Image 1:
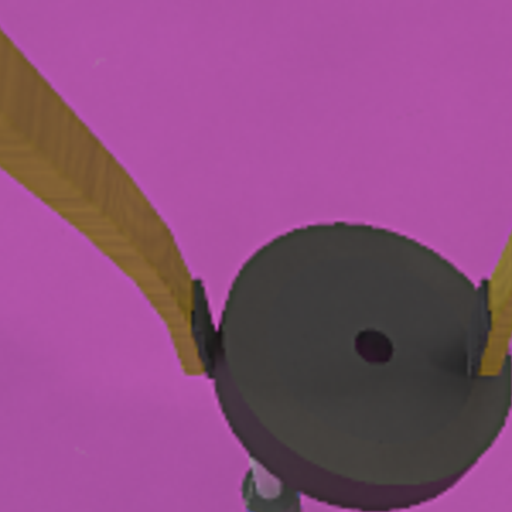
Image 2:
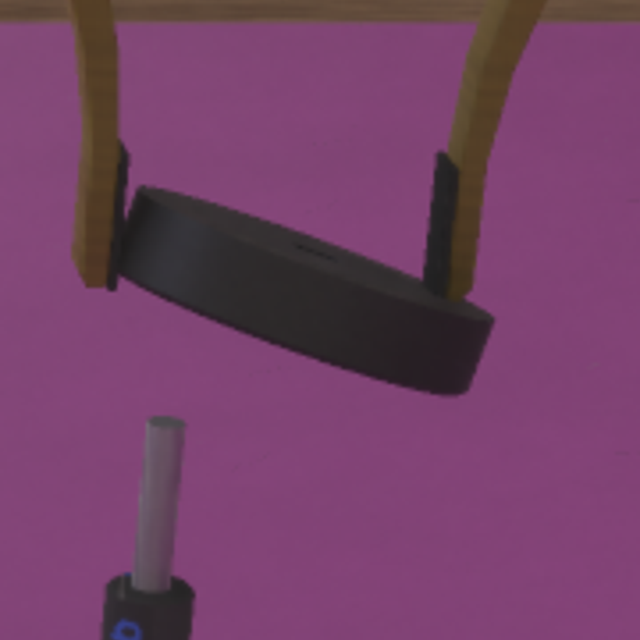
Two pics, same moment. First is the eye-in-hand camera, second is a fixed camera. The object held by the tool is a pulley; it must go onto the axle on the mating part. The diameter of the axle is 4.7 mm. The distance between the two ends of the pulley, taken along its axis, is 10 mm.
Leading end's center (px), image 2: [288, 331]
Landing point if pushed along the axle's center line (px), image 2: [280, 404]
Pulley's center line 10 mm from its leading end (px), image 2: [316, 254]
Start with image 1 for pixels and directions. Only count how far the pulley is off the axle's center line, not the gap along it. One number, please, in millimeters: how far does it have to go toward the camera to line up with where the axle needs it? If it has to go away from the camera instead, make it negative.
+6.5 mm
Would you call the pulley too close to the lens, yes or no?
No
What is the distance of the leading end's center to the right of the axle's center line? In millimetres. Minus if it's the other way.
+16.1
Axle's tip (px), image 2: [166, 422]
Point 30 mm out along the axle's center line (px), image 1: [244, 373]
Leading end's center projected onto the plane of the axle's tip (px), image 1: [353, 404]
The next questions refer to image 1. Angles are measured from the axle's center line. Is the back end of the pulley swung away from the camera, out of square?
Yes
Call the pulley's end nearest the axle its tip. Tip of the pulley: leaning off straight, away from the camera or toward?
Toward
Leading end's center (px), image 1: [354, 381]
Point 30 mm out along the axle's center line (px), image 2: [189, 183]
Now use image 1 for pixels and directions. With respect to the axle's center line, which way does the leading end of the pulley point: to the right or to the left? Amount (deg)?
17.3° left
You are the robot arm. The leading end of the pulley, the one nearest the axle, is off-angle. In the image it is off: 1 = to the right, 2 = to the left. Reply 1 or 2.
2
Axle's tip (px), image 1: [261, 448]
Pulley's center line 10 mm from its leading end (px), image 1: [373, 347]
